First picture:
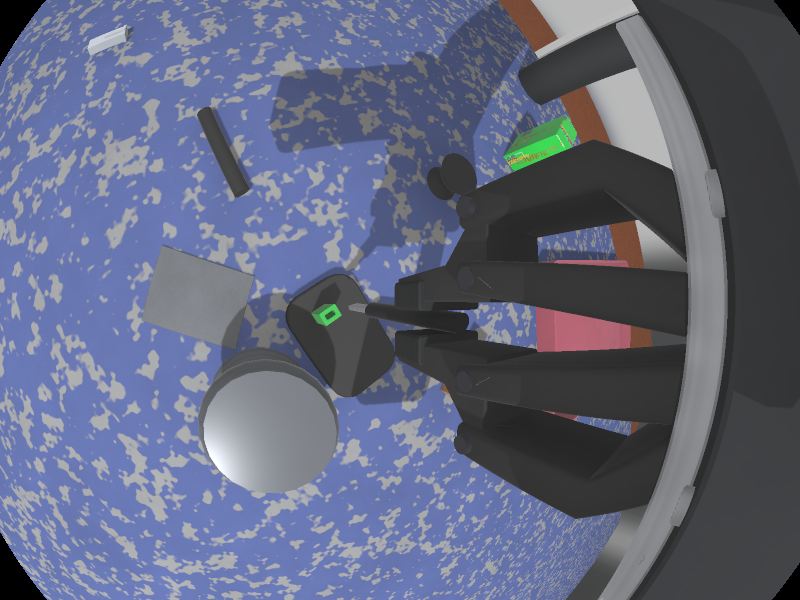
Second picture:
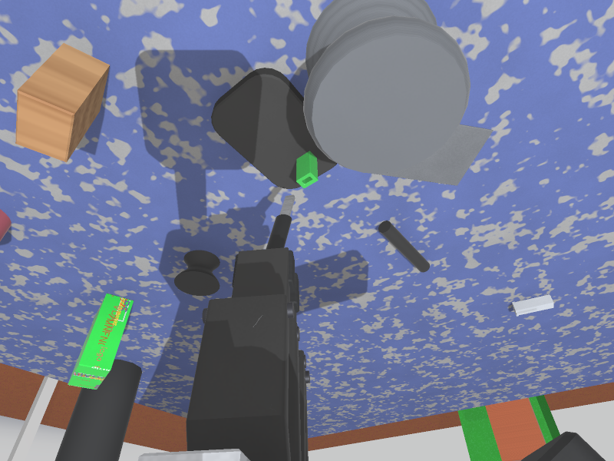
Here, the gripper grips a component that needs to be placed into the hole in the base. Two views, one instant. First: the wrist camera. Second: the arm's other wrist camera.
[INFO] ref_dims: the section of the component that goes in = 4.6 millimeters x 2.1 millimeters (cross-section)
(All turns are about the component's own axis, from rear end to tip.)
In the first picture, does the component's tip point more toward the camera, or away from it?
away

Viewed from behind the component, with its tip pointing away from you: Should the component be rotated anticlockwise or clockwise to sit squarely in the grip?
clockwise
